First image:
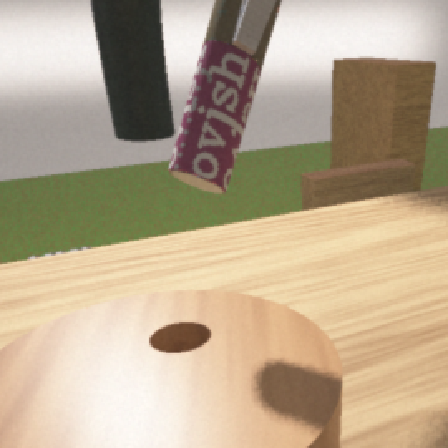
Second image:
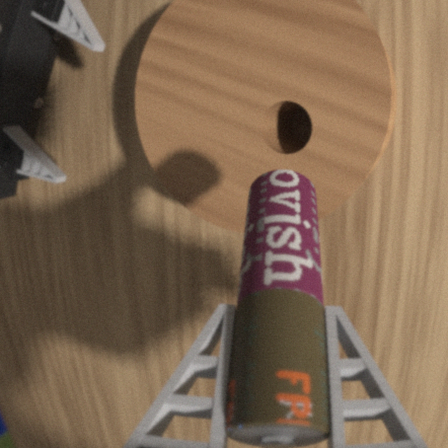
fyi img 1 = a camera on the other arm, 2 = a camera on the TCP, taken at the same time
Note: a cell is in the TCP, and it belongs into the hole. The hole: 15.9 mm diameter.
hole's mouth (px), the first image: (180, 336)
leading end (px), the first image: (197, 182)
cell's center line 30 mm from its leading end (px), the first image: (233, 55)
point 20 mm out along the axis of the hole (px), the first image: (166, 263)
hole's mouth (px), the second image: (286, 127)
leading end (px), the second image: (282, 194)
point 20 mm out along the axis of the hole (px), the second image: (261, 130)
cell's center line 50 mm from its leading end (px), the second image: (277, 438)
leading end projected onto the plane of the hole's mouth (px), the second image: (319, 172)
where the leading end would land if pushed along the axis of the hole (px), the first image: (214, 308)
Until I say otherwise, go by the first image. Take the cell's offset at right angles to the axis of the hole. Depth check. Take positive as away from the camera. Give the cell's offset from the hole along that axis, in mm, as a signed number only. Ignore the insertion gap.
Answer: +13.0
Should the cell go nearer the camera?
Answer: Yes
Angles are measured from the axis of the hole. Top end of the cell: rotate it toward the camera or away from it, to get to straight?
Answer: Toward
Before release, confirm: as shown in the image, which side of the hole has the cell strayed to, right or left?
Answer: Right
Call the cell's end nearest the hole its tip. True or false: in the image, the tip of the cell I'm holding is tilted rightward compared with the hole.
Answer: False
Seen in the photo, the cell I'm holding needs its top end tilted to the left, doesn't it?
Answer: Yes
